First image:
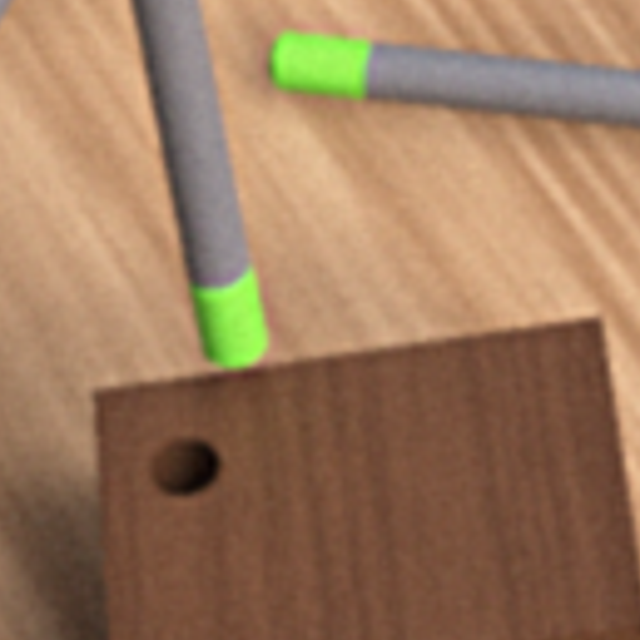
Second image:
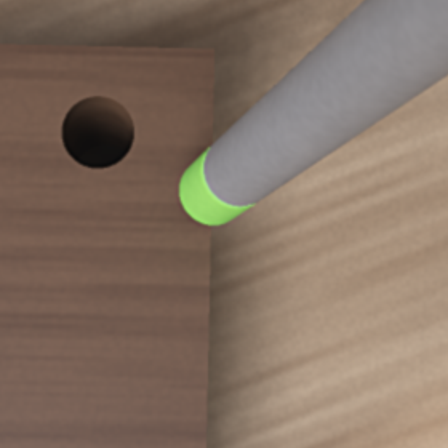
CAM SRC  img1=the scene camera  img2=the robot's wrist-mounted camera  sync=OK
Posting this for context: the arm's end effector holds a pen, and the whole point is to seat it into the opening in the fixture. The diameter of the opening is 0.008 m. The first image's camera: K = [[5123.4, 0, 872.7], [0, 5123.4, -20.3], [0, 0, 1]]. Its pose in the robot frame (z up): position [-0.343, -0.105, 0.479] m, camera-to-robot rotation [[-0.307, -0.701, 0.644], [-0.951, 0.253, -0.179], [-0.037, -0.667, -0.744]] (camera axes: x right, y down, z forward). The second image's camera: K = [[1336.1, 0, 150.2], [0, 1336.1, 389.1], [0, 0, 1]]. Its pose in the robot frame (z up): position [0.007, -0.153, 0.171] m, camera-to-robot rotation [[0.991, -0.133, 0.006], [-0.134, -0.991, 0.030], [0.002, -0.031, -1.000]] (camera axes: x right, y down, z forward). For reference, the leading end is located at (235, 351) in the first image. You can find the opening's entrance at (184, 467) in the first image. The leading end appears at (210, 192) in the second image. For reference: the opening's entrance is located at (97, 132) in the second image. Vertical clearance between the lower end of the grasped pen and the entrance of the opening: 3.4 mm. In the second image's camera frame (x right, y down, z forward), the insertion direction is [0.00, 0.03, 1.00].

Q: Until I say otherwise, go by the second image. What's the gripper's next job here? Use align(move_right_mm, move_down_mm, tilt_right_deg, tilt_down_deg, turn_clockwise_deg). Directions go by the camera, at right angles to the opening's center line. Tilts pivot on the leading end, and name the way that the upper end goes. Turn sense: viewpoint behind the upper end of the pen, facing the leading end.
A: align(-12.2, -7.2, -10, 0, 0)
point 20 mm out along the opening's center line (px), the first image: (159, 355)
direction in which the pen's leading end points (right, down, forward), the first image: [0.07, 0.79, 0.62]
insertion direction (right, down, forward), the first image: [0.04, 0.67, 0.74]
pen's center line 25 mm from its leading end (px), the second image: (274, 142)
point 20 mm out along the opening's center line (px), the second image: (89, 85)
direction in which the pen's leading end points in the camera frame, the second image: [-0.18, 0.03, 0.98]
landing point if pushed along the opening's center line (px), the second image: (209, 198)
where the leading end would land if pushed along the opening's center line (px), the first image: (239, 370)
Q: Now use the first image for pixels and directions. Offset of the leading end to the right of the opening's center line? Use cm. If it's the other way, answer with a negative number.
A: 0.82
